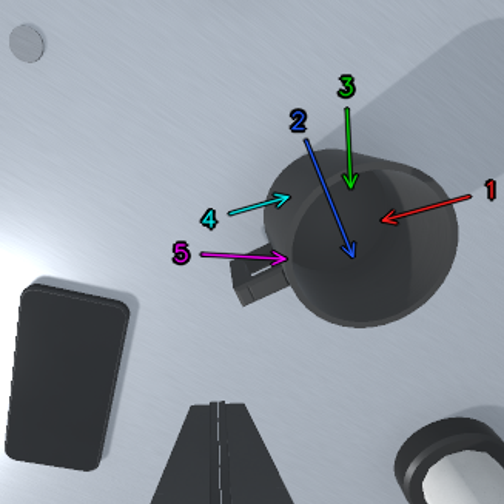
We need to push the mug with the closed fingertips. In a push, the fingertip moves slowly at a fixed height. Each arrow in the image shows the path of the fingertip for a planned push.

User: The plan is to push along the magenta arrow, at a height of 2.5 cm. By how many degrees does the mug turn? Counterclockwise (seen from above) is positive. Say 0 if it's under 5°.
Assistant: 24
